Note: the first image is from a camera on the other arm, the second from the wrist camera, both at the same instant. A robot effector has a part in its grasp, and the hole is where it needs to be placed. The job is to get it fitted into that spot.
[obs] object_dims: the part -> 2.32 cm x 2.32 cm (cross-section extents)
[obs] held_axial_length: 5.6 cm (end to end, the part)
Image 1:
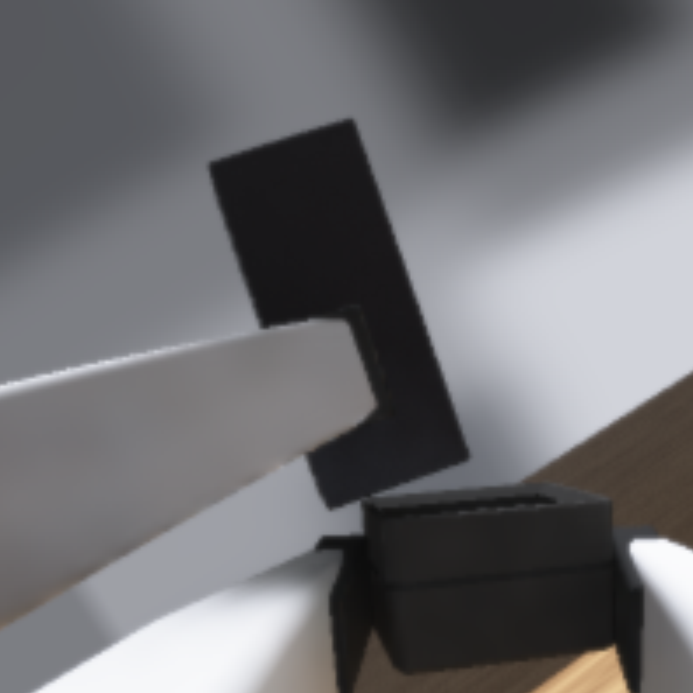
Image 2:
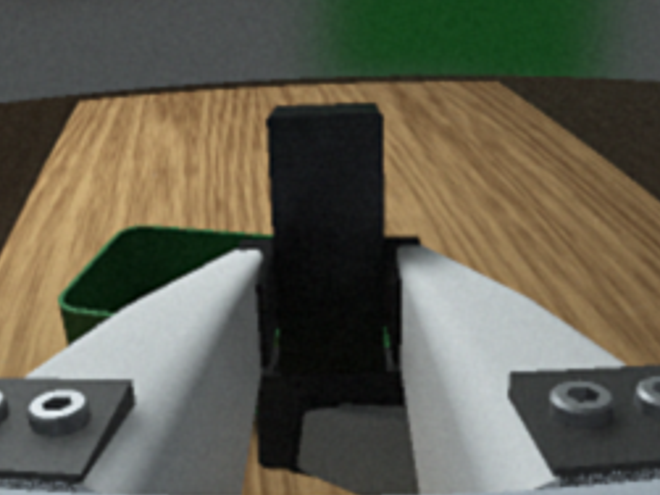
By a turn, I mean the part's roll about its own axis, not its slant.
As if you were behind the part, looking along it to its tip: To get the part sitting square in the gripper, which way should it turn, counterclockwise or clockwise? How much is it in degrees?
0.0°
